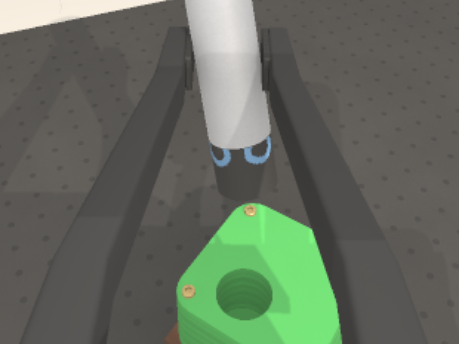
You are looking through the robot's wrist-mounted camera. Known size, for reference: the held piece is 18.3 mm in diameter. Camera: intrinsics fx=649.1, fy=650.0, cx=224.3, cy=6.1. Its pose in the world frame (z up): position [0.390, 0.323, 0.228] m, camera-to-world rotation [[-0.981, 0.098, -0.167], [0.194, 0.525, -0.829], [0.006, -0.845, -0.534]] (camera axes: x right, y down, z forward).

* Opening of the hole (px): [244, 293]
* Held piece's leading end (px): [247, 184]
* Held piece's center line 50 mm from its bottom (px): [222, 27]
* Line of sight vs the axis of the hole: 34°

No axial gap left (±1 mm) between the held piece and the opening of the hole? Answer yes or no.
No
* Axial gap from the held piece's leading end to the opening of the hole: 47.4 mm
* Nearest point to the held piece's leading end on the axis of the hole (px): [247, 195]

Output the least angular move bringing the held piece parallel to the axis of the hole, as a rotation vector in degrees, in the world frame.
[-18, -6, 0]

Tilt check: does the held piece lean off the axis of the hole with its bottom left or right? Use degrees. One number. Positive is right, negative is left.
10

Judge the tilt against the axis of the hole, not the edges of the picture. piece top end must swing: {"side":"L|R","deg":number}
{"side":"R","deg":10}

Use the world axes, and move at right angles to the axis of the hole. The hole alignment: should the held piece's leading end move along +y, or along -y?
+y

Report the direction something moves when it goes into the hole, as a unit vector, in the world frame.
[0.00, 0.00, -1.00]

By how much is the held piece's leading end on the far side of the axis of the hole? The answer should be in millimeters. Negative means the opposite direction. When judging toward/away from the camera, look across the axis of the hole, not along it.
4.2

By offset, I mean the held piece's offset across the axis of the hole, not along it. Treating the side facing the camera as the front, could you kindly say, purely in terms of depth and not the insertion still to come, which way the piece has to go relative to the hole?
Toward the front

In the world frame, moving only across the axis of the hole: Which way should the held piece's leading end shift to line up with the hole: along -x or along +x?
+x

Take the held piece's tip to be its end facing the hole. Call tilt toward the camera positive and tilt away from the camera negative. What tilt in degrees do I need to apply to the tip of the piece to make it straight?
-16°

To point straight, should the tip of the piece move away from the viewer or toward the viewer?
away
